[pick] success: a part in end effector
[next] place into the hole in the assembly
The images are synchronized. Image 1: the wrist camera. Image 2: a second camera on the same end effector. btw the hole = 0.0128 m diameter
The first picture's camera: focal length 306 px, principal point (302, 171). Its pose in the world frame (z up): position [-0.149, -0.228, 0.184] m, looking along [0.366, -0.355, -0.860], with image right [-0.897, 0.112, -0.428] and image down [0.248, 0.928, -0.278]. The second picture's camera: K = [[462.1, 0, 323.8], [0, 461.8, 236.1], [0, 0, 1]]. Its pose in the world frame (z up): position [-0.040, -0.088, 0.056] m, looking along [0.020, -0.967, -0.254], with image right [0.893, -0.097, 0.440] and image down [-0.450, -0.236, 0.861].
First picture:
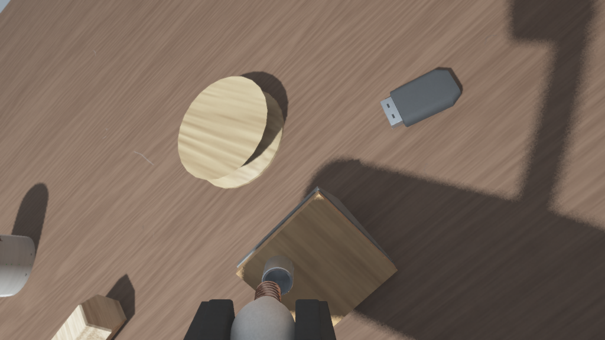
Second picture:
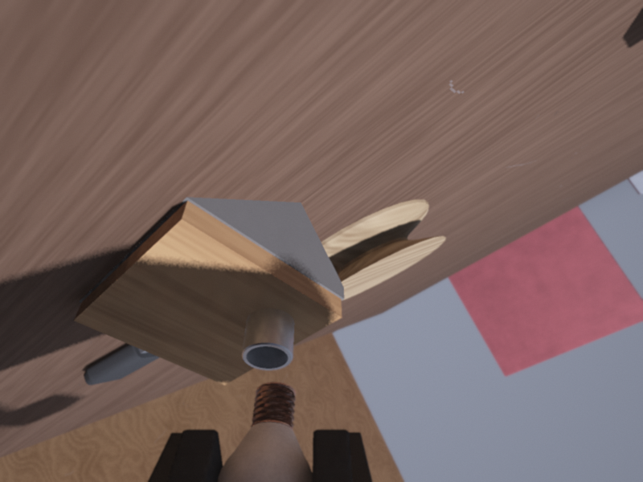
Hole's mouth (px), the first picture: (277, 282)
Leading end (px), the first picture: (268, 291)
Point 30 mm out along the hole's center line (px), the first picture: (272, 323)
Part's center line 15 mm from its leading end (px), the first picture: (266, 313)
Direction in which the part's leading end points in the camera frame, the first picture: [-0.04, -0.21, 0.98]
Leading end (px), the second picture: (276, 391)
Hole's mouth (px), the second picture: (267, 357)
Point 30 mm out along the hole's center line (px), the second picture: (257, 459)
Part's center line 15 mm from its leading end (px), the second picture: (270, 443)
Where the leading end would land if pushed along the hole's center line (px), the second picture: (278, 360)
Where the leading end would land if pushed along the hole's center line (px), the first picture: (270, 279)
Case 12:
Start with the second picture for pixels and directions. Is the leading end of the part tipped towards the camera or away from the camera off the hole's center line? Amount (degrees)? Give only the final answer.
1° away
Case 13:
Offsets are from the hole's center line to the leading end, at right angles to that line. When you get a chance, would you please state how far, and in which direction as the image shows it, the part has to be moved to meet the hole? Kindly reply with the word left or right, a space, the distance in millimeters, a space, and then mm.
left 3 mm
